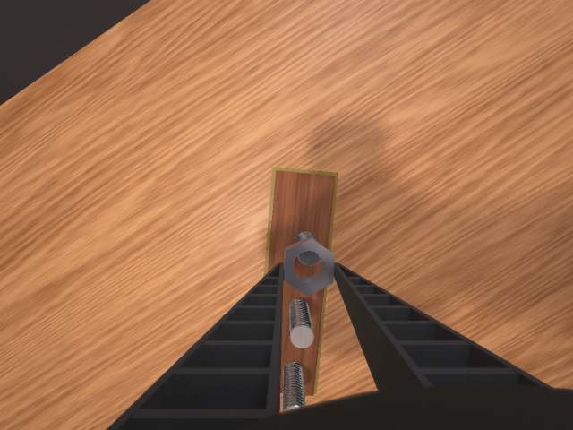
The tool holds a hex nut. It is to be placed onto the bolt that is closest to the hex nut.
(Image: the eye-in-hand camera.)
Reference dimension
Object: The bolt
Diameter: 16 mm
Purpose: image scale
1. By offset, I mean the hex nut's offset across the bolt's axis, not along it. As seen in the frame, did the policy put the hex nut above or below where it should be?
Below

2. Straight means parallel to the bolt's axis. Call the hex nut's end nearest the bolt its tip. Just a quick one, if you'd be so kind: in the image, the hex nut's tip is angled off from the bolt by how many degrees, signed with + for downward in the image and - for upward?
+5.4°

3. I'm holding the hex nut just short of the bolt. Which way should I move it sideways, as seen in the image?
Right.

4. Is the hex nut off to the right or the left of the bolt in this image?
The left

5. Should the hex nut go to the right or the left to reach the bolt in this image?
The right
